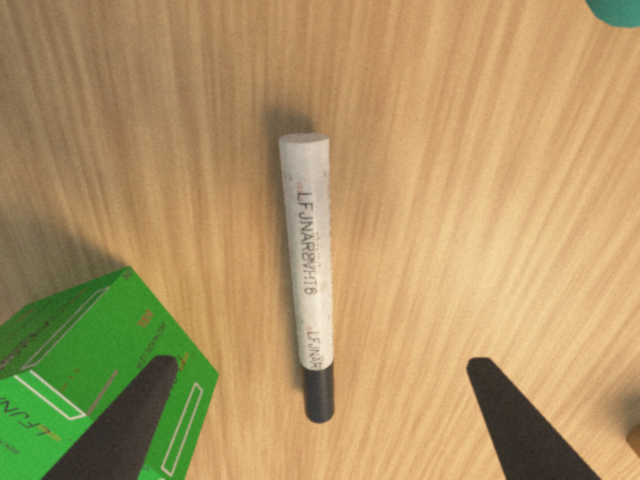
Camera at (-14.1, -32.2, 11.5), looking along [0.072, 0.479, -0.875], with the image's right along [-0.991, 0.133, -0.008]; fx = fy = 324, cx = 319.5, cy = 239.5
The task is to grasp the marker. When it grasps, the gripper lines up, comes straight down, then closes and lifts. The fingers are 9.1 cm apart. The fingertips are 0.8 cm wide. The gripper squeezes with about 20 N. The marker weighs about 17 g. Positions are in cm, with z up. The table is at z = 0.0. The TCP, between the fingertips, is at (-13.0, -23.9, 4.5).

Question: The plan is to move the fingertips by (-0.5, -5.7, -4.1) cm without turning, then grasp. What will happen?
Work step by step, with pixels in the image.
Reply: Open fingertips: (180, 147) and (448, 147)
Their height above the table: 0.4 cm
Way in: clear.
The fingers overlap it by 1.3 cm from their tips.
Width at the pads: 1.5 cm
Once gripped, the pads press on it head-on.
Weight: about 17 g
Center of mass: (313, 307), 6.7 cm horizontally from the middle of where it's gripped
The pads can hold that.
Answer: It's held firmly, and lifts cleanly.

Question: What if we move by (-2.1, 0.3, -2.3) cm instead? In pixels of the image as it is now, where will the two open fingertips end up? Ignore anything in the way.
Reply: (257, 312) and (498, 314)

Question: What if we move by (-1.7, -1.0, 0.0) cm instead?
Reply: (219, 333) and (527, 335)
